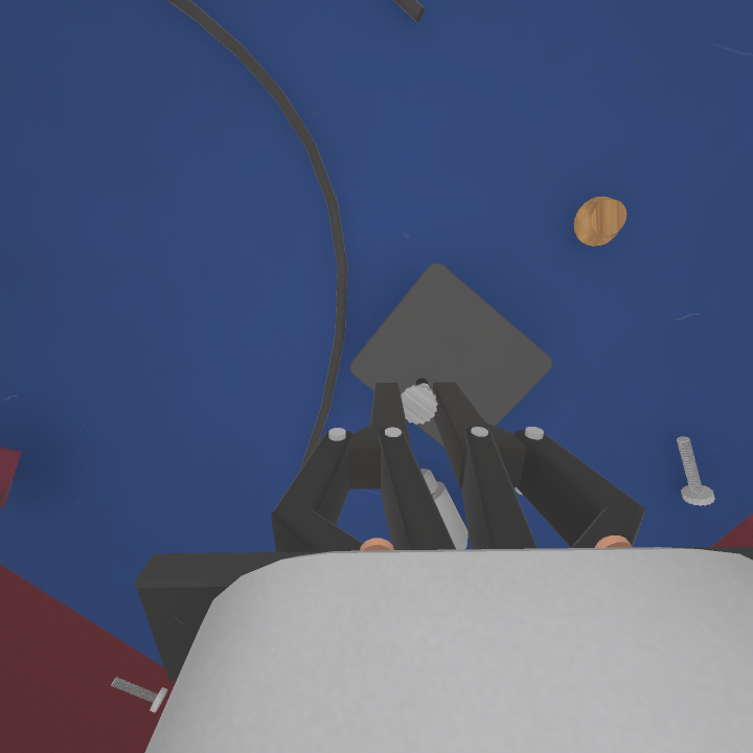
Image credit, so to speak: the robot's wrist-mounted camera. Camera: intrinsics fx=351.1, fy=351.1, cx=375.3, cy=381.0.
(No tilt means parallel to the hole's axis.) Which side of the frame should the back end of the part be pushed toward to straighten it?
Right
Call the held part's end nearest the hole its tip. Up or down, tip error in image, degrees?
Down 6°
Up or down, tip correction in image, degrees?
Up 6°
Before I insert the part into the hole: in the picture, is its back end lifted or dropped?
Lifted
